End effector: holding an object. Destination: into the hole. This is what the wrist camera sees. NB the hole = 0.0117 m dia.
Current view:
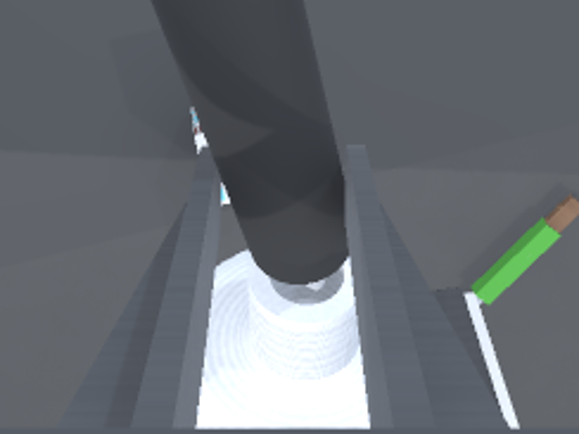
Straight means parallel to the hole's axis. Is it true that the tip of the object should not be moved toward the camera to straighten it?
No
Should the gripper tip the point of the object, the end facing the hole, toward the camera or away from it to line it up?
Toward the camera
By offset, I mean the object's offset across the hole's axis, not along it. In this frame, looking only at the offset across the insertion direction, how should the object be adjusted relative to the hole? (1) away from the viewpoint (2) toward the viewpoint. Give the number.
1
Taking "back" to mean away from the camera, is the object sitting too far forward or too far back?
too far forward
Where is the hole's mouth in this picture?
[306, 273]
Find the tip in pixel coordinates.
[316, 283]
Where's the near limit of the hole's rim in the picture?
[305, 304]
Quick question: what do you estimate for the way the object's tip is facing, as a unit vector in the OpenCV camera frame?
[0.15, 0.53, 0.84]
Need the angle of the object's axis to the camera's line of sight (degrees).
25.4
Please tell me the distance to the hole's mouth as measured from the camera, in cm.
19.7 cm
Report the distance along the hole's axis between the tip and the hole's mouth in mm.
3.0 mm
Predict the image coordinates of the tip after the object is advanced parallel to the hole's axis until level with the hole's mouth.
[316, 295]
